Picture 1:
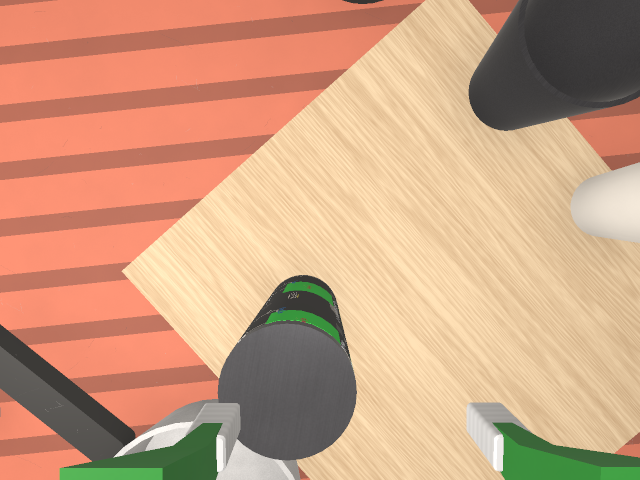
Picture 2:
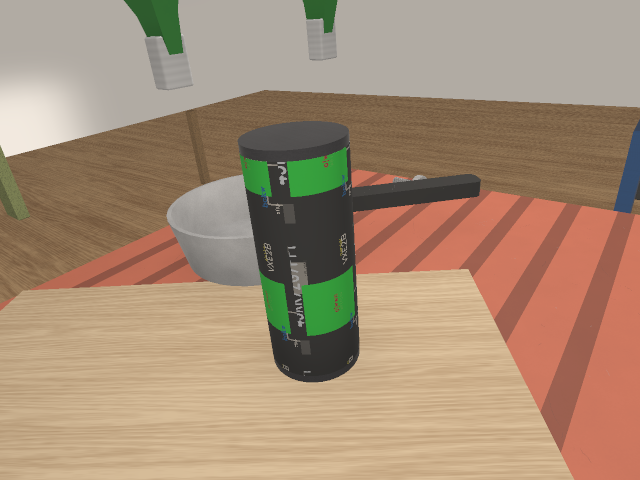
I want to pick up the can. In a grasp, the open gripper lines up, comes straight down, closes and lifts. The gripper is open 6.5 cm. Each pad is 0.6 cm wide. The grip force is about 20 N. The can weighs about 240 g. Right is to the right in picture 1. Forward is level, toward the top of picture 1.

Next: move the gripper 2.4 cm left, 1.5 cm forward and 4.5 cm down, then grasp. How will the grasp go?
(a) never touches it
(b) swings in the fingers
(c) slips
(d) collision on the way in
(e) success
c

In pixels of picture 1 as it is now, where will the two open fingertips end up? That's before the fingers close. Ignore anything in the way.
(206, 321) and (363, 321)

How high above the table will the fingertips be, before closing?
12.1 cm

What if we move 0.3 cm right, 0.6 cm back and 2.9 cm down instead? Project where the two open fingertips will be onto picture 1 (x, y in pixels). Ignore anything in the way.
(265, 389) and (439, 389)

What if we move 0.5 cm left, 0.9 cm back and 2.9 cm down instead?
(245, 399) and (419, 399)

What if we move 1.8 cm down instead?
(252, 388) and (443, 388)

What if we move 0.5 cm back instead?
(240, 433) and (465, 433)

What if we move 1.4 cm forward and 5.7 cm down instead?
(269, 316) and (412, 316)

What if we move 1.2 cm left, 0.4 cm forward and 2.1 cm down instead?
(220, 372) and (406, 372)
